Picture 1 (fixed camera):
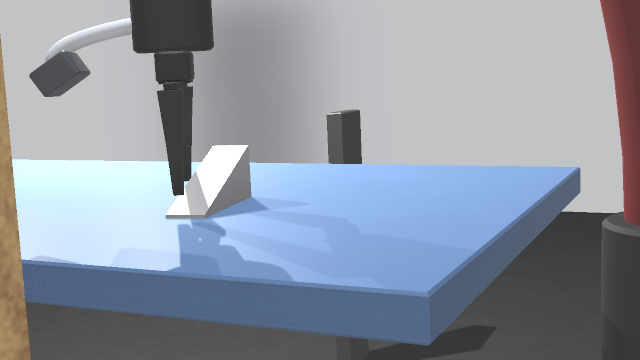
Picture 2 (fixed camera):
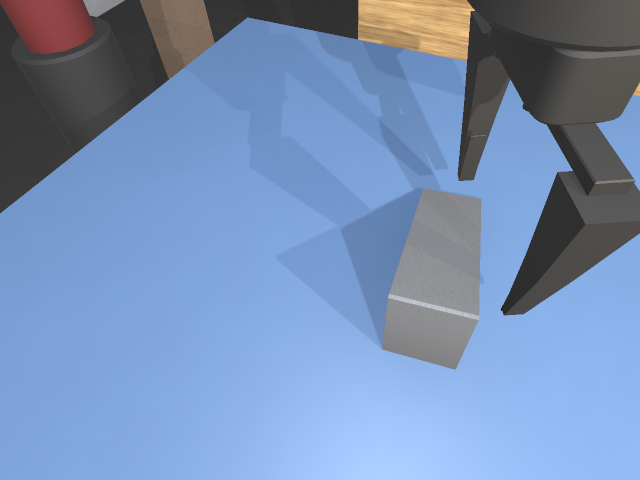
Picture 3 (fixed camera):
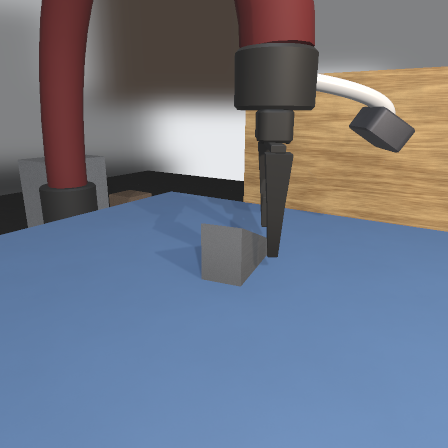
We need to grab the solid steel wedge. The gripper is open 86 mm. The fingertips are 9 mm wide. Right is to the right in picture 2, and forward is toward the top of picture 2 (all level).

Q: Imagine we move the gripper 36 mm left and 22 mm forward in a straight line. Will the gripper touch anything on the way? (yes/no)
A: yes
